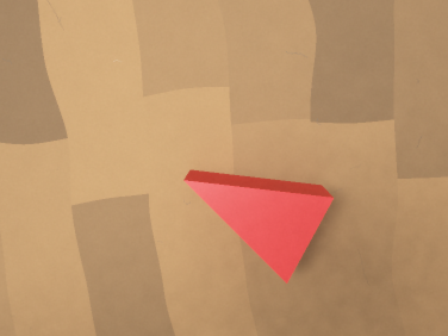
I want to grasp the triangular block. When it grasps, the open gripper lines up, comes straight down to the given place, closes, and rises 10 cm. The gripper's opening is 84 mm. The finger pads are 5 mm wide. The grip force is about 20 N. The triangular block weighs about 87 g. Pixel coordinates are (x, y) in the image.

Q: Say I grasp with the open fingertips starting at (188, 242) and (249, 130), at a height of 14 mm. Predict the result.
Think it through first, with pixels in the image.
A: Way in: clear.
The fingers overlap it by 24 mm from their tips.
Width at the pads: 18 mm
Once gripped, the pads press on it about 20° from head-on.
Weight: about 87 g
Center of mass: (266, 213), 34 mm horizontally from the middle of where it's gripped
The pads can hold that.
Answer: It's held firmly, and lifts cleanly.
